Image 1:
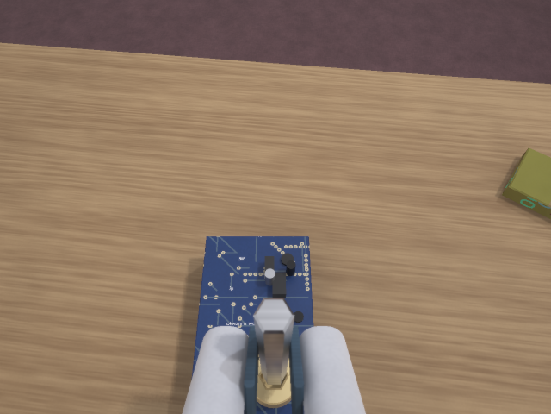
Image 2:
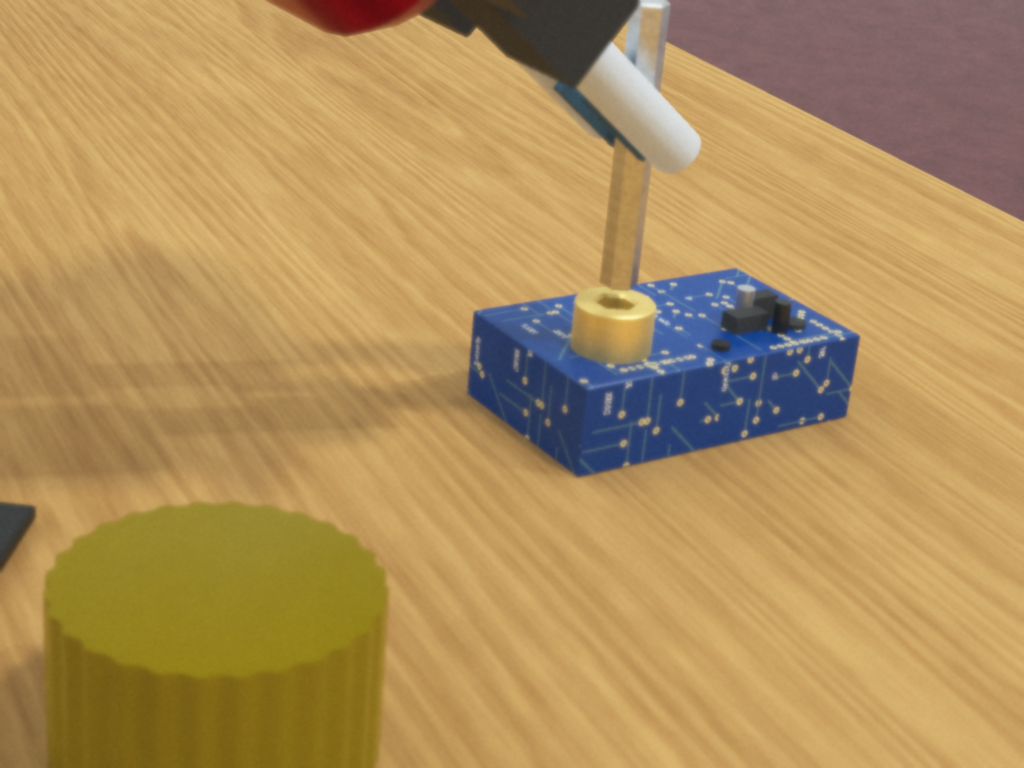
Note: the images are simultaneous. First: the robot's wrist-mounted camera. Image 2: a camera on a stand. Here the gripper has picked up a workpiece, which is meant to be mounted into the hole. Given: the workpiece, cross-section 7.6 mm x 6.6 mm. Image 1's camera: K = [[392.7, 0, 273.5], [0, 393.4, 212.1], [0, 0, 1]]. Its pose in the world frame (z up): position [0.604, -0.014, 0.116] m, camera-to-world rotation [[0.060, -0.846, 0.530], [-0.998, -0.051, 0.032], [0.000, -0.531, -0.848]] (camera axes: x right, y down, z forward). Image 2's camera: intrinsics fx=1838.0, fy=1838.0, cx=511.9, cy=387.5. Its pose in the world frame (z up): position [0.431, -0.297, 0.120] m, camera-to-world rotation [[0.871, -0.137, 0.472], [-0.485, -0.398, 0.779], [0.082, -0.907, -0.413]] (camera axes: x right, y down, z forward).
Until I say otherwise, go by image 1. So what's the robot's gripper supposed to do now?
It's lined up and straight, so slide it straight in.
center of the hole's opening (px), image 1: (273, 375)
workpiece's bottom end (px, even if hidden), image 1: (274, 373)
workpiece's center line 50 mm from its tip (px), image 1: (273, 326)
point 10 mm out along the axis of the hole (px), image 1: (273, 369)
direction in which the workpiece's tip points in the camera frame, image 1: [0.00, 0.53, 0.85]
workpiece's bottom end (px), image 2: (618, 285)
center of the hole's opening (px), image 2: (615, 301)
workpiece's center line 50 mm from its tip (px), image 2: (646, 38)
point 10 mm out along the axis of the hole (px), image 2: (621, 254)
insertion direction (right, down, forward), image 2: [-0.08, 0.91, 0.41]
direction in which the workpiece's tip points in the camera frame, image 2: [-0.08, 0.91, 0.41]
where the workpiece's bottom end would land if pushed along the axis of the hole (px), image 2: (616, 301)
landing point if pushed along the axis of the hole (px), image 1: (274, 375)
